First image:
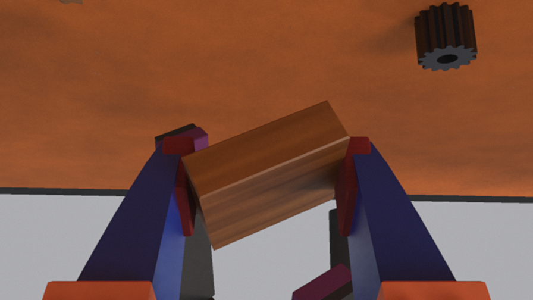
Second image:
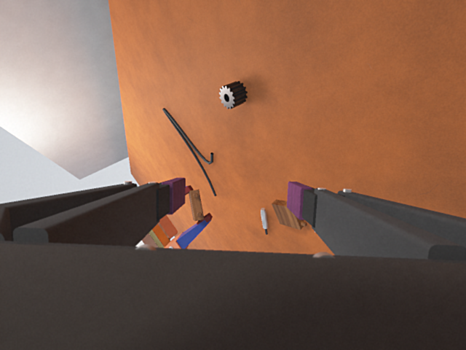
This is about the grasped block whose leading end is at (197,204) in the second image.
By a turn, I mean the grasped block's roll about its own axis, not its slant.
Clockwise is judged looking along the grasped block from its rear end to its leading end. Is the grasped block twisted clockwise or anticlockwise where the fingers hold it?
Anticlockwise

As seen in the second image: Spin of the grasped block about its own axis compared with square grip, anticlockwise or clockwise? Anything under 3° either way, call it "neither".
Clockwise
